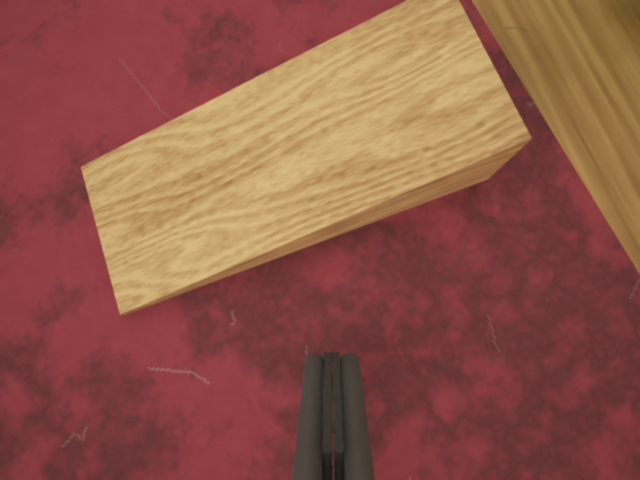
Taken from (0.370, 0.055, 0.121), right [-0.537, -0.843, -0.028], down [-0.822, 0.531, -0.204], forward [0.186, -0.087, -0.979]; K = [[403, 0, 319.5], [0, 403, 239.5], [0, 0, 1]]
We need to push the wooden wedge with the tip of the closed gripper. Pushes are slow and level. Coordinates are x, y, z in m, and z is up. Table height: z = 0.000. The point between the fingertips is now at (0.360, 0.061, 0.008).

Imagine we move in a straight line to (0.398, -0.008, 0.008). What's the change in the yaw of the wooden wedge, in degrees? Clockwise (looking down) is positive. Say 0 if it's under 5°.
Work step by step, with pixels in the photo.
The push goes from (331, 370) to (456, 129).
In the photo, it goes mostly up.
The center of mass is at (330, 144).
The push's line passes right of the center of mass.
Pushing up, right of the center of mass, turns it counterclockwise.
Answer: -18
